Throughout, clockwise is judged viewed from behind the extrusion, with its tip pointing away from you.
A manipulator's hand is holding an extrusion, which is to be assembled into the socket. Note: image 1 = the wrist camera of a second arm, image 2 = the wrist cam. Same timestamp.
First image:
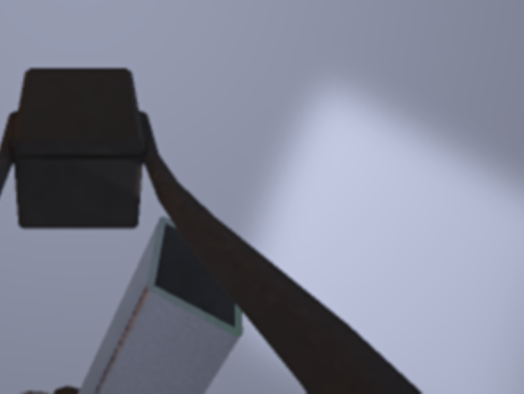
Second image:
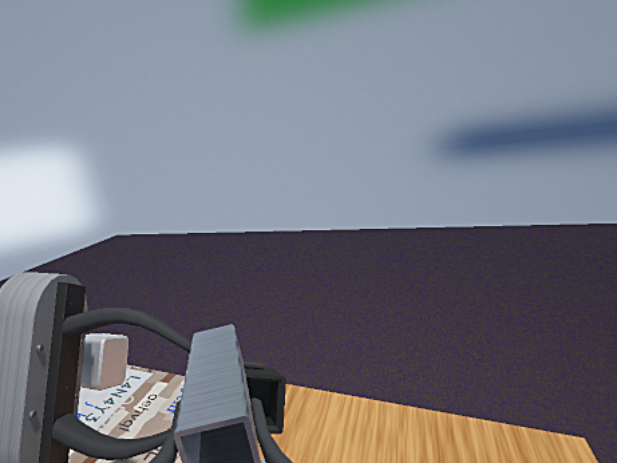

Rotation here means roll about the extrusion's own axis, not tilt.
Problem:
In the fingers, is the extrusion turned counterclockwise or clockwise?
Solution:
counterclockwise
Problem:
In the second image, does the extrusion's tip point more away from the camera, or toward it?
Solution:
away
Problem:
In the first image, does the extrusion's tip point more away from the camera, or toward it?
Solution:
toward
